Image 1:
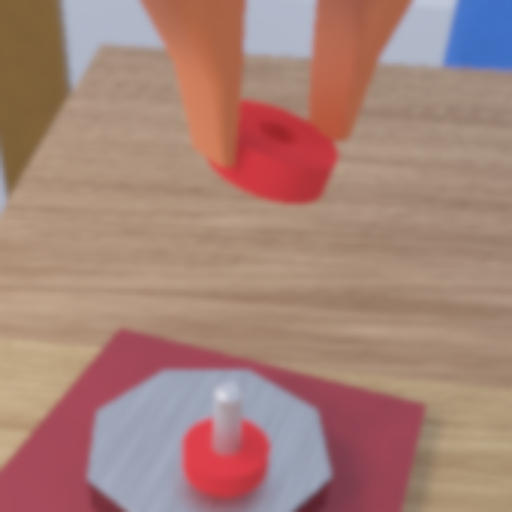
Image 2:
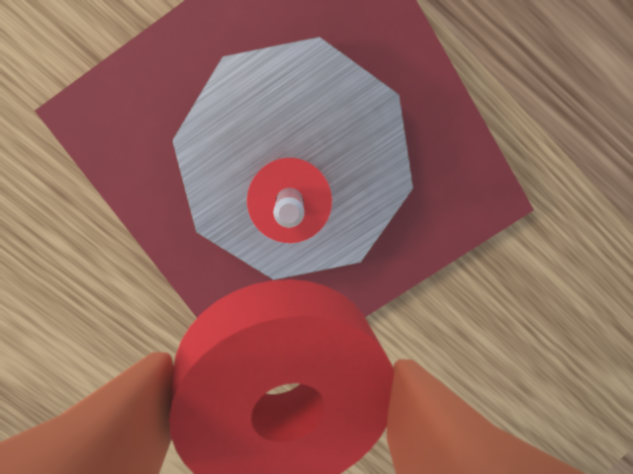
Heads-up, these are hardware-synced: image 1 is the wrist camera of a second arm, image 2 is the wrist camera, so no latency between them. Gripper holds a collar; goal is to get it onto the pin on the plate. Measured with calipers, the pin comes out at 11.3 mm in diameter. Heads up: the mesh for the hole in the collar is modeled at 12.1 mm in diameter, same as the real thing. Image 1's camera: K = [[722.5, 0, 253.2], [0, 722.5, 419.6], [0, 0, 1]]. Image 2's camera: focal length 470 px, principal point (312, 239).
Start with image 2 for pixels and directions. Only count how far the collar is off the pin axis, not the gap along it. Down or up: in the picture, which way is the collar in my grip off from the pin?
down
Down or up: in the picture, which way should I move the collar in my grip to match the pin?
up
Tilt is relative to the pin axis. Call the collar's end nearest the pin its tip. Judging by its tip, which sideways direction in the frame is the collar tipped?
Left
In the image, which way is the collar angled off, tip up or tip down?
Tip up
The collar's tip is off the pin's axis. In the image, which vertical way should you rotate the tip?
Down
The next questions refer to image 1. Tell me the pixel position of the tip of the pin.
(229, 388)
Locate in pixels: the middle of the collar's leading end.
(264, 169)
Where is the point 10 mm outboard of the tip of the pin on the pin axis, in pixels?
(230, 367)
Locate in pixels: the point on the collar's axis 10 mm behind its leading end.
(276, 137)
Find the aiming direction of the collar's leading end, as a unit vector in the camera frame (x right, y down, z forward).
[-0.32, 0.67, 0.67]
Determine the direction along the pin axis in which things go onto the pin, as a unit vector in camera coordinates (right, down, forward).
[-0.06, 0.74, 0.67]
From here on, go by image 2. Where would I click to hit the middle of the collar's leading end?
(277, 367)
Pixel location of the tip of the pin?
(288, 213)
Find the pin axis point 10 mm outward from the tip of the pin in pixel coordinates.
(288, 218)
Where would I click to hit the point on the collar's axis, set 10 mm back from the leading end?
(287, 407)
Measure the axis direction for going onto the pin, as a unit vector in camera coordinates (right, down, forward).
[-0.04, -0.22, 0.98]
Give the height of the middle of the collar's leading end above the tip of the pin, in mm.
92
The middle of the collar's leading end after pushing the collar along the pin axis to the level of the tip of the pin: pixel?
(286, 248)
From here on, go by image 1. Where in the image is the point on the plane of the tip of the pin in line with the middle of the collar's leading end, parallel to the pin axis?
(247, 408)
